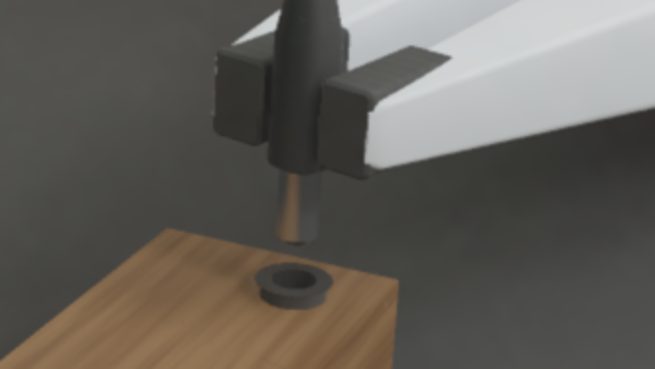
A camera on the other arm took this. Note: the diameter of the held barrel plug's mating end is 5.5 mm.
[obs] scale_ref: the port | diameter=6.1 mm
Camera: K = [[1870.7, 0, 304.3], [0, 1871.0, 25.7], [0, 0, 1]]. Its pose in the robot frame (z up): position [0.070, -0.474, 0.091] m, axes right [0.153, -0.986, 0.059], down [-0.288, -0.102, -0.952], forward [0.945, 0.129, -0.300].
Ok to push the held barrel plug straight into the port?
Yes. It's lined up and straight, so slide it straight in.

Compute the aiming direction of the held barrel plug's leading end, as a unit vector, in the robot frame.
[0.00, 0.00, -1.00]

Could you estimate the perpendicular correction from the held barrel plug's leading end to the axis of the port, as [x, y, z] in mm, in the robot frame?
[0.1, 0.0, 0.0]

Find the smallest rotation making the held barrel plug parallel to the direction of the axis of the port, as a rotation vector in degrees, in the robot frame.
[0, 0, 0]

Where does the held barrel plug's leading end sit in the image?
(296, 239)

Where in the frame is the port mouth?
(293, 279)

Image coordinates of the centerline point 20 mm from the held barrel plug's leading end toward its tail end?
(305, 94)

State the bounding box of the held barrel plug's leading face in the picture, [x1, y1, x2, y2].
[281, 233, 310, 245]

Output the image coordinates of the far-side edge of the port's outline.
(294, 269)

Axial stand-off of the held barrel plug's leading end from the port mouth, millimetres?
5.8 mm

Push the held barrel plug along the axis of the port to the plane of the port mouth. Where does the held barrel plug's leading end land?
(293, 279)

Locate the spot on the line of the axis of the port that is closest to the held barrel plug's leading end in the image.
(296, 239)
